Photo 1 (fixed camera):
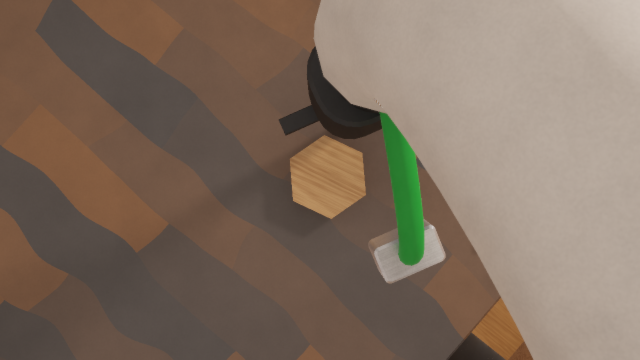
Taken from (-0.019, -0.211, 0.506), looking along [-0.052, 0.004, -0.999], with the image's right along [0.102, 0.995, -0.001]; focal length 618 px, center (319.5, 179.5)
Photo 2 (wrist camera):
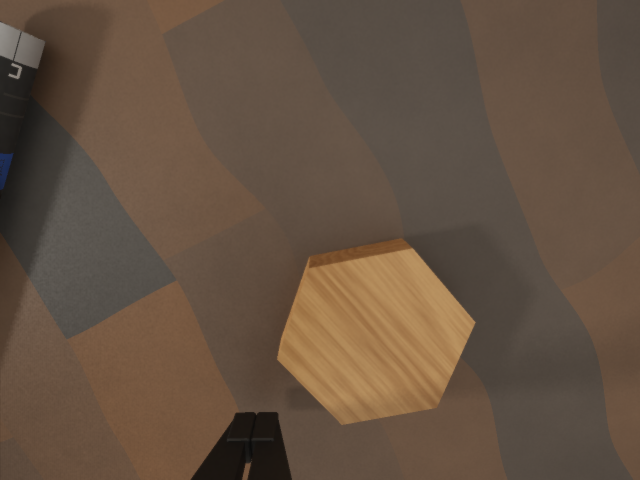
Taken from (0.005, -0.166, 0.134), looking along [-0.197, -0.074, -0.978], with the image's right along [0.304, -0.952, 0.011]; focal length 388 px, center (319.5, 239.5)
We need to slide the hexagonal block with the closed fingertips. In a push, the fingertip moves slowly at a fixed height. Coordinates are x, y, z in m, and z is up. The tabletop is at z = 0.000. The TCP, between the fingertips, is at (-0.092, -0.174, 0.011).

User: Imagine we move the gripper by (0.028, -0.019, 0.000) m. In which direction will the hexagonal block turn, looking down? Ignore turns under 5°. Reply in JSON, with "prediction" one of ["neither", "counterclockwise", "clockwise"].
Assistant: {"prediction": "neither"}

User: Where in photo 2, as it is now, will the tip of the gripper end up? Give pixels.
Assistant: (330, 370)

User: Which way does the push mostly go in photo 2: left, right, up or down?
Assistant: right

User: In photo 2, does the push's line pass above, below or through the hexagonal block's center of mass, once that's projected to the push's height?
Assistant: Through it
